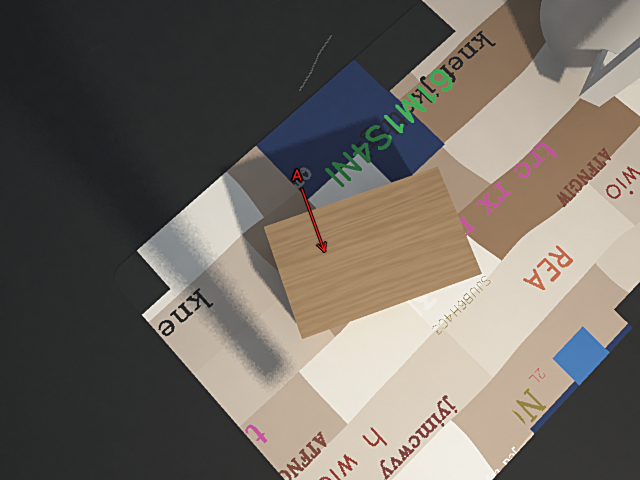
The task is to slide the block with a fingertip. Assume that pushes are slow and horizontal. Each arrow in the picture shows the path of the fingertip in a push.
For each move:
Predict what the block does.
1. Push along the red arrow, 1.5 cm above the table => It slides, and turns counterclockwise by about 25° (seen from above).
